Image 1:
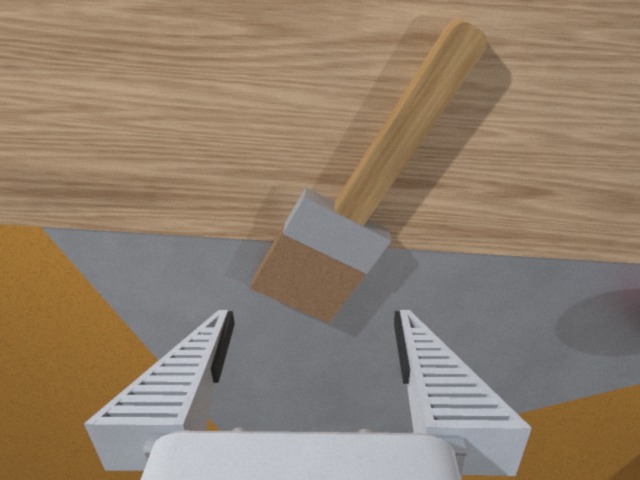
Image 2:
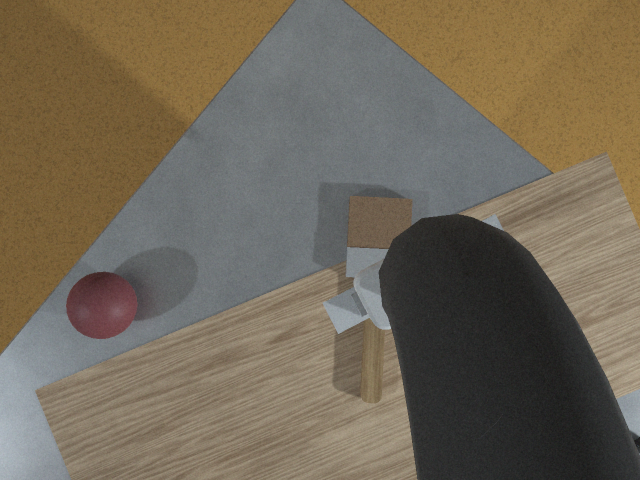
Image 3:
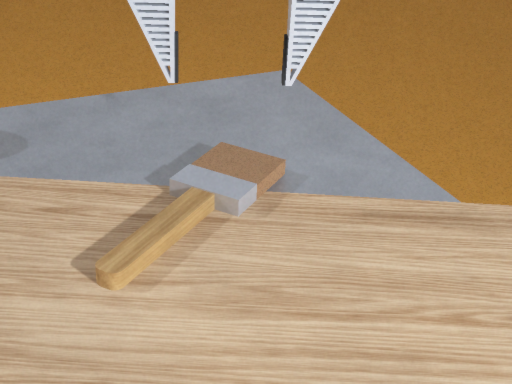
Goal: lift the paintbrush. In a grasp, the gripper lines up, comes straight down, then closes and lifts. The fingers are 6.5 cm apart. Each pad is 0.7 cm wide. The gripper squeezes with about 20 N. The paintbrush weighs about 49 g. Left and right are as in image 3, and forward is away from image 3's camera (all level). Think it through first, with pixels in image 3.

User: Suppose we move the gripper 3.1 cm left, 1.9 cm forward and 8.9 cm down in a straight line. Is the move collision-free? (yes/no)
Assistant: Path of the gripper's tip: (230, 82) to (183, 187)
Height above the table: 8.9 cm to 0.1 cm
After 8.4 cm, a finger hits the paintbrush at (235, 177).
Answer: no
